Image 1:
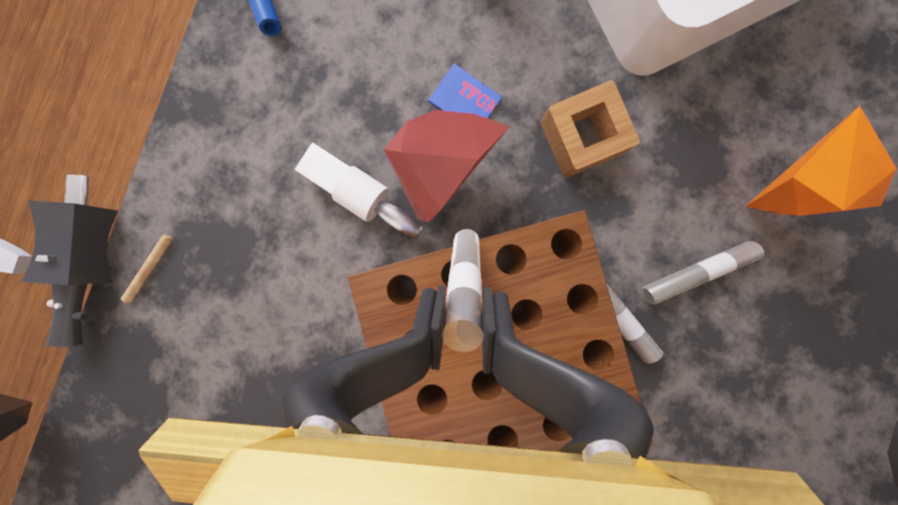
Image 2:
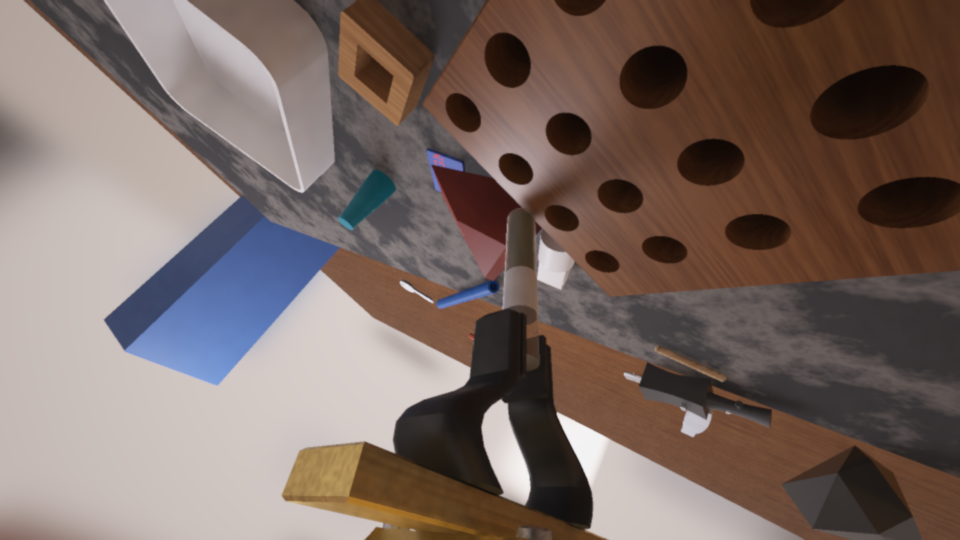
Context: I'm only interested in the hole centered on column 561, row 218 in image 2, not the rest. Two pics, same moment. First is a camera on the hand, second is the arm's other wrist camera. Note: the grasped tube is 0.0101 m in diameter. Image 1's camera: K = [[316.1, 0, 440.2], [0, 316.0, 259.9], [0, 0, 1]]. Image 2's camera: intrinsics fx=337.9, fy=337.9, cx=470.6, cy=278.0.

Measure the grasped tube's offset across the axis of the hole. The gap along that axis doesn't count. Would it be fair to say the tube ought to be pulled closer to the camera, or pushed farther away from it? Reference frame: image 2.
pulled
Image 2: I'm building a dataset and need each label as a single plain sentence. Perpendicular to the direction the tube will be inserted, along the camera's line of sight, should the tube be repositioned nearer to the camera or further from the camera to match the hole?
It should be repositioned nearer to the camera.
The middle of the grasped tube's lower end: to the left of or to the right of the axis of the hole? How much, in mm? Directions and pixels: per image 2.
12.5 mm left
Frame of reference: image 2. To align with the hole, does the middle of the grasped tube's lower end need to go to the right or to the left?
Right
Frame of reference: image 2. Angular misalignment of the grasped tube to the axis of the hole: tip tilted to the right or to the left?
Left
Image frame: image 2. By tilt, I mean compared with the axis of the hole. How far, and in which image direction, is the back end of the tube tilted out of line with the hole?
21° to the right
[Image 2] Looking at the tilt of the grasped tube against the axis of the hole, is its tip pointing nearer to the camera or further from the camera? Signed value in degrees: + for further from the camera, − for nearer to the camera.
20
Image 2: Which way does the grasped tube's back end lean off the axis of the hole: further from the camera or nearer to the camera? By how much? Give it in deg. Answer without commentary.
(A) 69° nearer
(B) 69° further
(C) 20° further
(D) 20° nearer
D
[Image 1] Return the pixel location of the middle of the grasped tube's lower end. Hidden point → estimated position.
(466, 239)
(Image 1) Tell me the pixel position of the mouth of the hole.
(456, 274)
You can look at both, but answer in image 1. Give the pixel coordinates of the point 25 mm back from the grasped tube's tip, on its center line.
(465, 269)
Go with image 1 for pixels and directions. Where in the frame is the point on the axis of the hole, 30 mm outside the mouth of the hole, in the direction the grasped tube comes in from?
(458, 277)
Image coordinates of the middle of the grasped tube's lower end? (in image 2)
(521, 217)
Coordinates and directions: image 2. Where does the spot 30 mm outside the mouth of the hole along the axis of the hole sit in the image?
(522, 286)
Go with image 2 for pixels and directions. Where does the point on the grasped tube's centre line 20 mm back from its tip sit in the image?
(520, 255)
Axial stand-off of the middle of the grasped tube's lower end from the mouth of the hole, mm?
2.3 mm
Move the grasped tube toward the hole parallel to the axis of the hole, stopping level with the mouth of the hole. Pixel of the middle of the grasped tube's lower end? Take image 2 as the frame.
(524, 213)
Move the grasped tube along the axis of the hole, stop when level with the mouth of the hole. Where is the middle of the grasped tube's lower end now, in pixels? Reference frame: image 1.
(466, 240)
